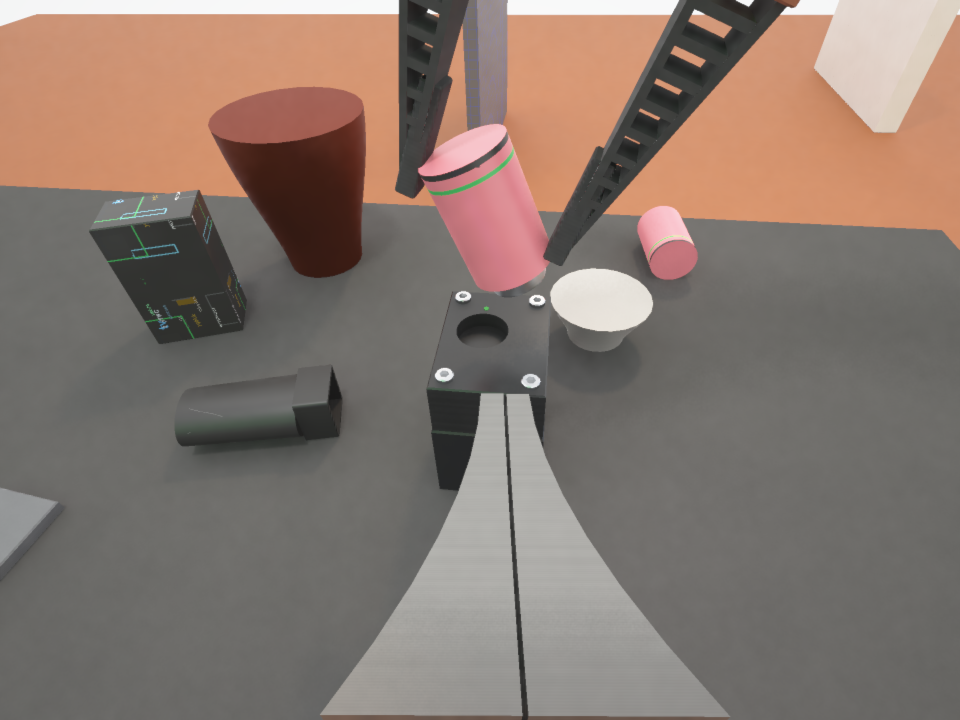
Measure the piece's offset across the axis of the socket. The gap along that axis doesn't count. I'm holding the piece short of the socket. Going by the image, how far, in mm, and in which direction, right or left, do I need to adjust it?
13.4 mm, left

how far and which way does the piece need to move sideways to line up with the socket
13.4 mm left

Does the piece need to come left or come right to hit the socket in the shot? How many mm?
Left, 13.4 mm

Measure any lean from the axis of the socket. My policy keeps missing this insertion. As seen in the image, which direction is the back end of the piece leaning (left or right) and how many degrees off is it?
Left, 22 degrees

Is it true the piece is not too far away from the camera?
Yes

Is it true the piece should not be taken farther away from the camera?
No

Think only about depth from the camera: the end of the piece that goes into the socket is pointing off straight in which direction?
Toward the camera

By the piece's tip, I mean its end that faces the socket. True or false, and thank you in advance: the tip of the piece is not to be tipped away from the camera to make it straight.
False

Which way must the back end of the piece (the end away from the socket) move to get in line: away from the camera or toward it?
Toward it
